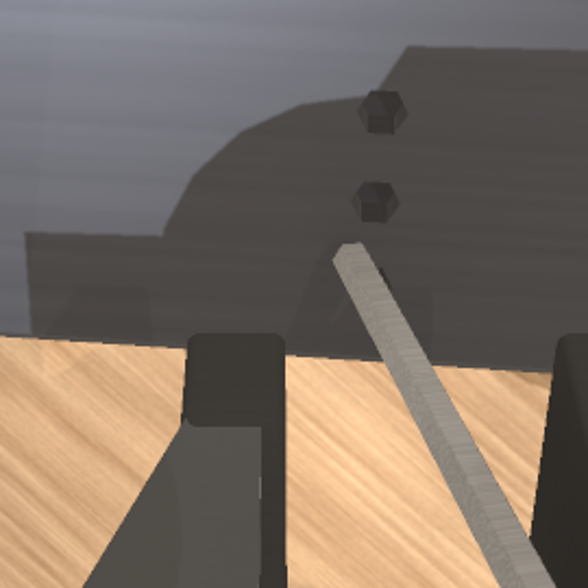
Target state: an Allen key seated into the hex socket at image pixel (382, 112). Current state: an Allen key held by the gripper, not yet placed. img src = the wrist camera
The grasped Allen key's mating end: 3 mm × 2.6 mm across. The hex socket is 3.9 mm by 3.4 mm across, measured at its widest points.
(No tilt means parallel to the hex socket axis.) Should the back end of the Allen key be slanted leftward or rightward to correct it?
It should be slanted leftward.
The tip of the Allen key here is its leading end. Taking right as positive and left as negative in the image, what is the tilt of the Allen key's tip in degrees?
-15°
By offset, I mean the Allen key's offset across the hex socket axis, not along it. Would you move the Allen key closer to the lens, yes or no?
Yes
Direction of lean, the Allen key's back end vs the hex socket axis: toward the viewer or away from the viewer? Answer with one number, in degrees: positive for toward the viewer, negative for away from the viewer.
0
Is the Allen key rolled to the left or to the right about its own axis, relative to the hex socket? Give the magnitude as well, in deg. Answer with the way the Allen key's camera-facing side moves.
left, 2 degrees
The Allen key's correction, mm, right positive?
2.0 mm
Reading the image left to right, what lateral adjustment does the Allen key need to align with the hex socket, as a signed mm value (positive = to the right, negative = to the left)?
+2.0 mm
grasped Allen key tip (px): [350, 258]
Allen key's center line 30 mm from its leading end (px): [469, 478]
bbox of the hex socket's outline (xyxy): [357, 90, 407, 134]
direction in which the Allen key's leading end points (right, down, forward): [-0.20, -0.51, 0.83]
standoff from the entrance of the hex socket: 2.2 mm
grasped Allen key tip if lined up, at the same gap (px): [382, 123]
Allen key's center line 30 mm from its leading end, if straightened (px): [339, 482]
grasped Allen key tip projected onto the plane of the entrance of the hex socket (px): [351, 245]
